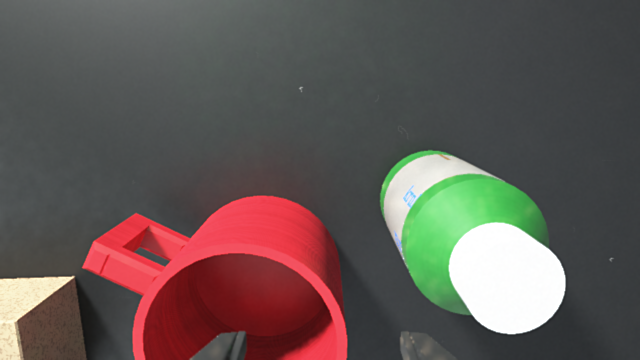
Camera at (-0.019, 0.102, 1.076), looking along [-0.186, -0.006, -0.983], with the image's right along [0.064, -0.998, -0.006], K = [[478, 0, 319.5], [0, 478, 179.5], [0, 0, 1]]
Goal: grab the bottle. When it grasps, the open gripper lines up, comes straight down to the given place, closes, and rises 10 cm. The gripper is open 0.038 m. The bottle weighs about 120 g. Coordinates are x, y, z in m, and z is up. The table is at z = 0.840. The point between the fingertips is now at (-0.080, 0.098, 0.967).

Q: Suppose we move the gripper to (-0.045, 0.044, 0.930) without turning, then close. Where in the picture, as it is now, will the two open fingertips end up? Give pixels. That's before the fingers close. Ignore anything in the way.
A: (439, 188) and (561, 188)

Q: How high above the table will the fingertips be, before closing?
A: 0.090 m

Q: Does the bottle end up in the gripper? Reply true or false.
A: false

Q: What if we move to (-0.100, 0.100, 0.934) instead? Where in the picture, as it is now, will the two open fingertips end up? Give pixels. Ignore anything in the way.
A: (253, 344) and (371, 344)

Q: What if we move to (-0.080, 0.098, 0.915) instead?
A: (269, 264) and (376, 264)

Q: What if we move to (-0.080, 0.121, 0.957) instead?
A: (164, 314) and (305, 314)

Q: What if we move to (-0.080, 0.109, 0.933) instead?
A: (226, 282) and (346, 282)

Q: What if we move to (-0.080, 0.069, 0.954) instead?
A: (358, 322) and (497, 322)
